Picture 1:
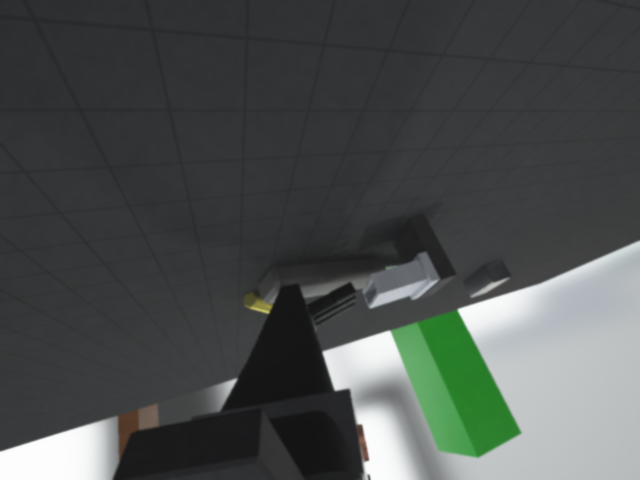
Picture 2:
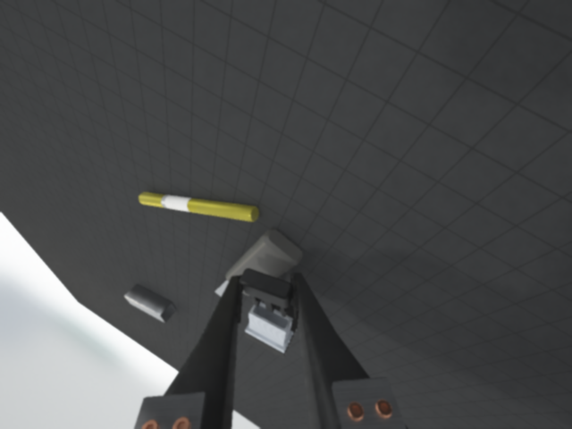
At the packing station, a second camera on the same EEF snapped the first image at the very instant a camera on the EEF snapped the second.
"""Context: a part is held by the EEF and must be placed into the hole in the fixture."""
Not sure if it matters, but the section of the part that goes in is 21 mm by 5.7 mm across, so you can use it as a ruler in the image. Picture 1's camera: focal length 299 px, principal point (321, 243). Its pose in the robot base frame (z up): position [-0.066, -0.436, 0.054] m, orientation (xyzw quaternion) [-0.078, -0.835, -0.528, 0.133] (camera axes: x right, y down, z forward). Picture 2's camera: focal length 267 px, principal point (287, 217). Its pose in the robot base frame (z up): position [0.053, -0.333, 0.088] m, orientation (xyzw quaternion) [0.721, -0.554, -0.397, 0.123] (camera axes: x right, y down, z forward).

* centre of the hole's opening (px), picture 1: (370, 292)
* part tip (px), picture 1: (353, 294)
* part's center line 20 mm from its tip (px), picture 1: (314, 314)
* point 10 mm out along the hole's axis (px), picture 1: (349, 299)
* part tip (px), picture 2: (271, 306)
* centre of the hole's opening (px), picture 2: (270, 315)
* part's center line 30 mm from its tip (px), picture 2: (266, 287)
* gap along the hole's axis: 7.5 mm
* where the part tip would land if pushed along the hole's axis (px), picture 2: (271, 312)
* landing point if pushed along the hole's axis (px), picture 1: (368, 289)
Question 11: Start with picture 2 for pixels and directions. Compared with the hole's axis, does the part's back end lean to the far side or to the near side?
near side
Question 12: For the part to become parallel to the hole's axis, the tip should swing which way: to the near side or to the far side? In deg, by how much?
near side, 8.6 deg
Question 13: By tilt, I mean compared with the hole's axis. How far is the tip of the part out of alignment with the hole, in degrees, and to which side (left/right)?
6.5 degrees, right
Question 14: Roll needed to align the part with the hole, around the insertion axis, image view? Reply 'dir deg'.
cw 5.0
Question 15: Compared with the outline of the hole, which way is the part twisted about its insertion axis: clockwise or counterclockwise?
It's twisted counterclockwise.
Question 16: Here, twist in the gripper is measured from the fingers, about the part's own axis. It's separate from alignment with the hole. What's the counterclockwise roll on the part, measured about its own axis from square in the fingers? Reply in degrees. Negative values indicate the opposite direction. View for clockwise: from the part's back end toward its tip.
-25.4
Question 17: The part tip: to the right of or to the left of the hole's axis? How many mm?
right, 0.2 mm
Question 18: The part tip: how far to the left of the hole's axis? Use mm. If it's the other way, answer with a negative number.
-0.2
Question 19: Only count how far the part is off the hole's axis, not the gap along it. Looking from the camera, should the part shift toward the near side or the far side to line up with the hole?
Near side
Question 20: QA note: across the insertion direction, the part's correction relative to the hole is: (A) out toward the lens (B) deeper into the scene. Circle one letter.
A
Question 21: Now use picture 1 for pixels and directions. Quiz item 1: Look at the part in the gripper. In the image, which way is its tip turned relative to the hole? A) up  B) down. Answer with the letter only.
A
